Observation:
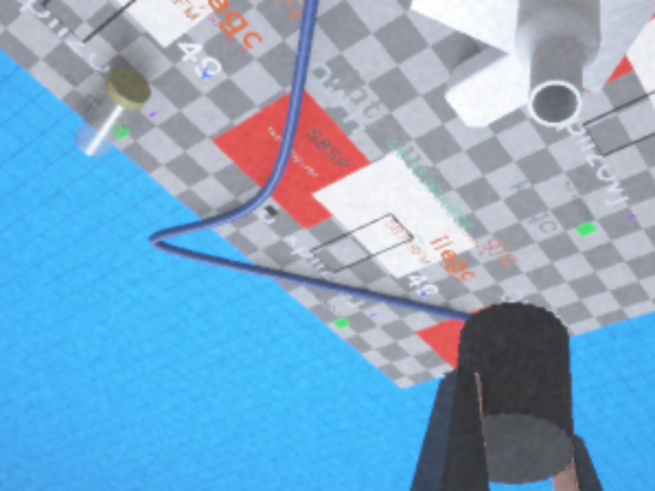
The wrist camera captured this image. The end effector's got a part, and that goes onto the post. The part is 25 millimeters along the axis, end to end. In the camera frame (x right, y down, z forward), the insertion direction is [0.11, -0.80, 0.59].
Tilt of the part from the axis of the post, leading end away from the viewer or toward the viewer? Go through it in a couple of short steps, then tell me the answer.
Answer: If it were straight, the part would be seen about 52° from end-on
It's seen about 47° from end-on
Its tail end leans 52 - 47 = 5° toward the viewer, so its leading end points away from the viewer
=> Away
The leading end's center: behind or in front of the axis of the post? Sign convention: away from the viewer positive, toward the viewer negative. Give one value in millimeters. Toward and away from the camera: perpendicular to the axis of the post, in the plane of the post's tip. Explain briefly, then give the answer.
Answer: Leading end at [513, 340], post at [555, 104]
Gap along the axis ≈ 81.6 mm
Pushed straight on, it lands at [531, 82]
Its miss has a component of 21.1 px toward the viewer
Scale that way ≈ 3.45 px/mm
Offset = 21.1 / 3.45 = 6.1 mm
=> -6.1
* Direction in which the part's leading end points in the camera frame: [0.08, -0.74, 0.67]
